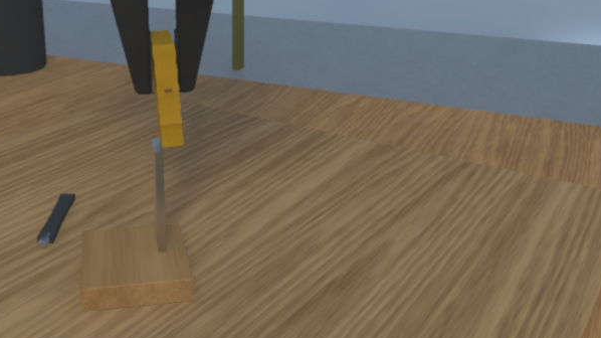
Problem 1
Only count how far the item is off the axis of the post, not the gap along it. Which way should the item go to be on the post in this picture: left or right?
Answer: left

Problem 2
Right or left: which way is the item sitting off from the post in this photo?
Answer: right

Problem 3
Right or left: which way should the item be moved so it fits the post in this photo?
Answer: left

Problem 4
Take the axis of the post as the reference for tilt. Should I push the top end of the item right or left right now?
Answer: Right

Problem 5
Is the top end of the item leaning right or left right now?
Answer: Left

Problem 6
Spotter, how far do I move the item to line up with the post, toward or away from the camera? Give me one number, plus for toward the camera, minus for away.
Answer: +1.8 mm

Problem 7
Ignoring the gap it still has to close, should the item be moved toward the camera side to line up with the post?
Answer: Yes

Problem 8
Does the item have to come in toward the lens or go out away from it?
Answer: in

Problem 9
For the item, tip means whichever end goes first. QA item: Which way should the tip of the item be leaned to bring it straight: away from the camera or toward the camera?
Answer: The tip should be leaned 3° toward the camera.

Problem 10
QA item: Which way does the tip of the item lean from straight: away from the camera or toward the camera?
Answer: The tip leans 3° away from the camera.

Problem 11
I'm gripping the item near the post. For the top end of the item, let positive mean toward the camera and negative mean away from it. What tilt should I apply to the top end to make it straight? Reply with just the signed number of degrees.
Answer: -3
